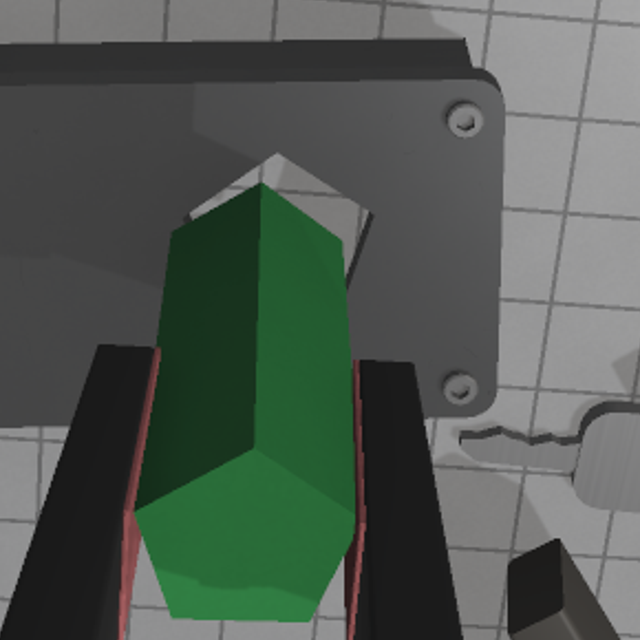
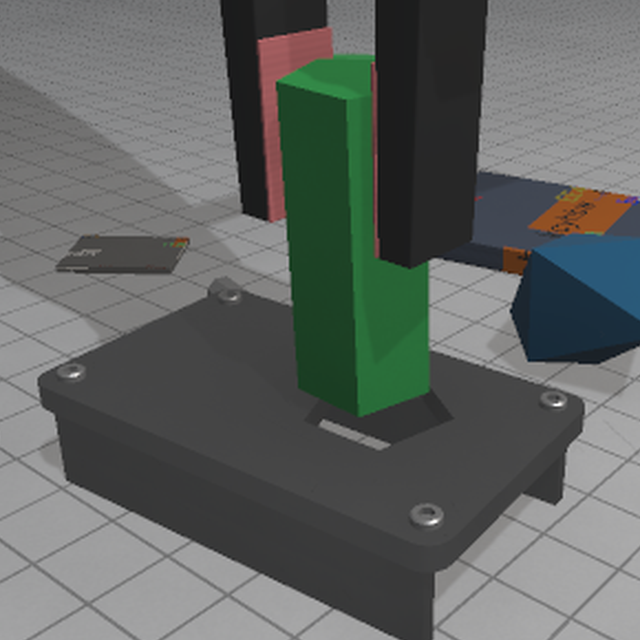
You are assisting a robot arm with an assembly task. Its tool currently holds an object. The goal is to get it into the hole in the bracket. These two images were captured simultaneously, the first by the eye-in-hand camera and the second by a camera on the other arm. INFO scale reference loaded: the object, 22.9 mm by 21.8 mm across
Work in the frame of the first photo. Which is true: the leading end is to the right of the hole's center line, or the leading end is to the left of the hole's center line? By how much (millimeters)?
left, 3.1 mm
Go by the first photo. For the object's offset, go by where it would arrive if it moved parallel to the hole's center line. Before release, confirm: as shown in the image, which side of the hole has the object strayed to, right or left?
Left
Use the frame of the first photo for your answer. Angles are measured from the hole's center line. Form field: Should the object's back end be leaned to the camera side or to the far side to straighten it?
The back end should be leaned 3° to the camera side.
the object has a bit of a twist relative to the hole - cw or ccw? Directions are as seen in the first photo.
cw
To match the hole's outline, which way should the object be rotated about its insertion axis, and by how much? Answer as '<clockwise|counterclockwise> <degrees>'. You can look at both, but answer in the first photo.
counterclockwise 5
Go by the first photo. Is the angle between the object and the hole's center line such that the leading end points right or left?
left
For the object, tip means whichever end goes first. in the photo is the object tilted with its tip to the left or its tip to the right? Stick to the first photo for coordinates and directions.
left
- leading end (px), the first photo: (255, 260)
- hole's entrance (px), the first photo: (279, 244)
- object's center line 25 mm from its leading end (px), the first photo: (252, 371)
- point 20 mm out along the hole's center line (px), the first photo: (274, 319)
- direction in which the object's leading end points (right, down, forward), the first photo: [-0.06, -0.37, 0.93]
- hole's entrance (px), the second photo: (379, 407)
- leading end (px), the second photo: (365, 378)
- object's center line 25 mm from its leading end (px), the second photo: (361, 251)
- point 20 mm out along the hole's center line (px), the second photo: (378, 306)
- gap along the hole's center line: 4.8 mm
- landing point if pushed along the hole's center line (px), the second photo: (366, 402)
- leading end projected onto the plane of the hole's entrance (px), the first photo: (257, 243)
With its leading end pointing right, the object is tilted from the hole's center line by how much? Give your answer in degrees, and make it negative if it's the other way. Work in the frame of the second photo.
1
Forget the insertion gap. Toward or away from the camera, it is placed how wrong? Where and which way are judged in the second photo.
Too far away from the camera
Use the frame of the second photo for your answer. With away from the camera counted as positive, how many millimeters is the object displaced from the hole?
2.0 mm
